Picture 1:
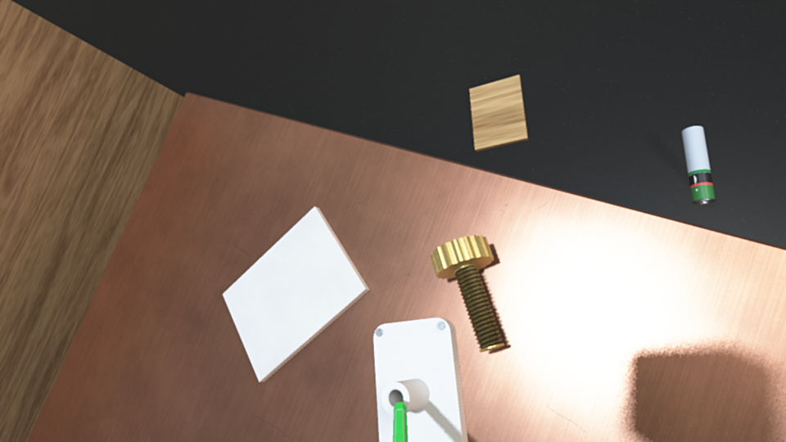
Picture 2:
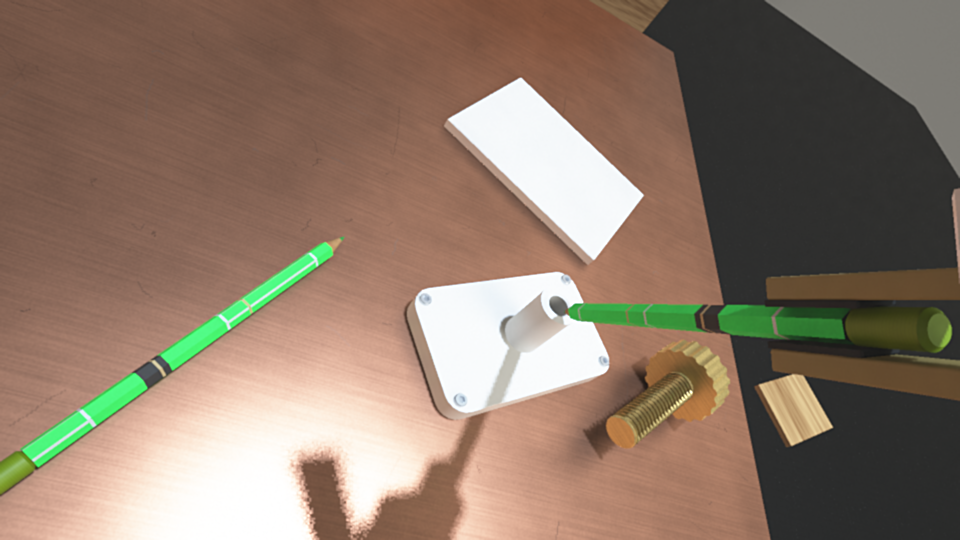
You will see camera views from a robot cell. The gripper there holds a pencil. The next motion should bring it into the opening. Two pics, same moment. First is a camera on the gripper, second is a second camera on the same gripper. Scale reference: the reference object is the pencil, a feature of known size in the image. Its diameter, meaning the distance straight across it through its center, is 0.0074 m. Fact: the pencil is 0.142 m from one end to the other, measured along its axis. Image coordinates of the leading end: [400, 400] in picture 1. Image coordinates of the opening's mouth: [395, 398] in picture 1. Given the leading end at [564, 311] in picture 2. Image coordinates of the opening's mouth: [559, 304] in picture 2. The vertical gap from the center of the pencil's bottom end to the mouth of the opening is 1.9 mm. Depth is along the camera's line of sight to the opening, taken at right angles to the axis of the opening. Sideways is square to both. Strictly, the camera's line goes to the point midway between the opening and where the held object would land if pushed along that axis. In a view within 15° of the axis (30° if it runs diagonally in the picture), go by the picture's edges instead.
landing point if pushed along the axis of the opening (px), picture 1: [401, 399]
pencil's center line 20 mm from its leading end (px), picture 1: [400, 415]

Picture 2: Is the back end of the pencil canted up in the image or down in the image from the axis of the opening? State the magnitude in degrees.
16° down

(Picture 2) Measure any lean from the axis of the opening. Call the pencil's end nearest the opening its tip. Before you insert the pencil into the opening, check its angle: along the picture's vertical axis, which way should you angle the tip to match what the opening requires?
Down
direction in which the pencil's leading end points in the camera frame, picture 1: [0.00, 0.00, 1.00]
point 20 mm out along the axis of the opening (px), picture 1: [378, 402]

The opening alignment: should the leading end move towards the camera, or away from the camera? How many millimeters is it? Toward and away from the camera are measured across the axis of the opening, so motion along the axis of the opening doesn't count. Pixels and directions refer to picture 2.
2.1 mm away

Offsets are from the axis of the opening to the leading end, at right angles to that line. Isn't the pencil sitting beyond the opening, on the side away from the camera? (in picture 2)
No

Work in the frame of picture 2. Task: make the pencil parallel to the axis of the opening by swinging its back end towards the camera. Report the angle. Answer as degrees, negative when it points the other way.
-26
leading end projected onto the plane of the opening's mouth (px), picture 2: [562, 313]
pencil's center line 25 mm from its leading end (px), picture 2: [593, 313]
